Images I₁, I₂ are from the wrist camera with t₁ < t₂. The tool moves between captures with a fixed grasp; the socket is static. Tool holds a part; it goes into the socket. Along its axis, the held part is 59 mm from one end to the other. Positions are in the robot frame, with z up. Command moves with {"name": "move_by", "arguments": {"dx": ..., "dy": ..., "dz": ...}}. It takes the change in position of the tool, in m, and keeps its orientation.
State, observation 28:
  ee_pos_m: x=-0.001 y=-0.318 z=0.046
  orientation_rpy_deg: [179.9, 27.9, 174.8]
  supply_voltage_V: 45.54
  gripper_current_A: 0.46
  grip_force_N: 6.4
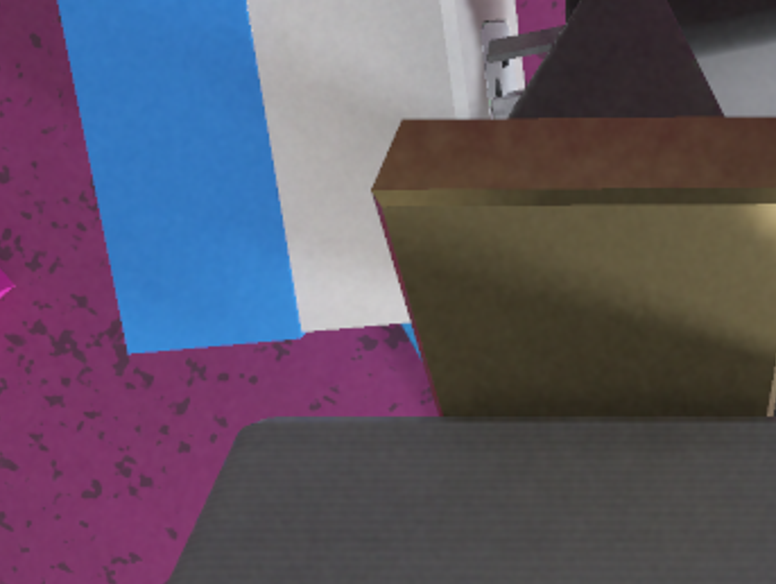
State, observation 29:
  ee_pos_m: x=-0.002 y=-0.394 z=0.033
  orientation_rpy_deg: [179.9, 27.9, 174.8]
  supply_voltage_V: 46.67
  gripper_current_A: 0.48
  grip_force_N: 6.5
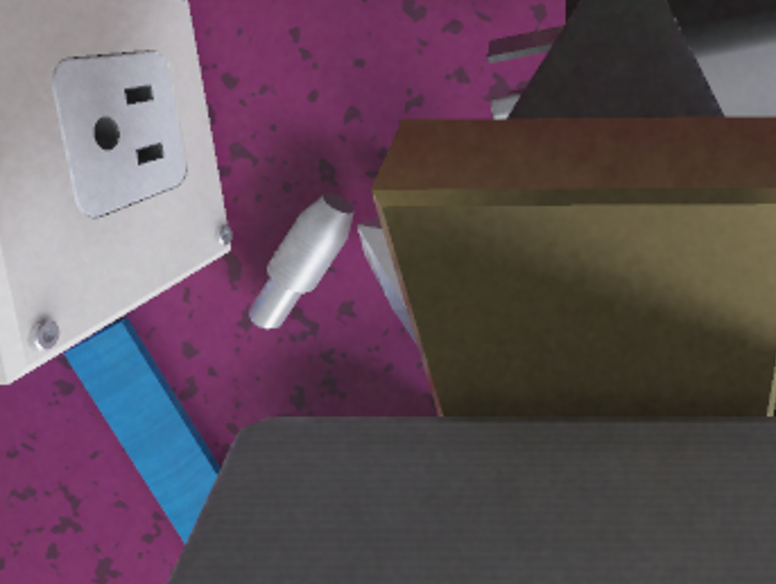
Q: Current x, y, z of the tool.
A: x=-0.002 y=-0.394 z=0.033
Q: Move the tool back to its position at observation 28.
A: {"name": "move_by", "arguments": {"dx": 0.001, "dy": 0.076, "dz": 0.013}}
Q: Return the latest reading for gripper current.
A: 0.48 A
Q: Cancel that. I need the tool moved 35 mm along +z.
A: {"name": "move_by", "arguments": {"dx": 0.000, "dy": 0.000, "dz": 0.035}}
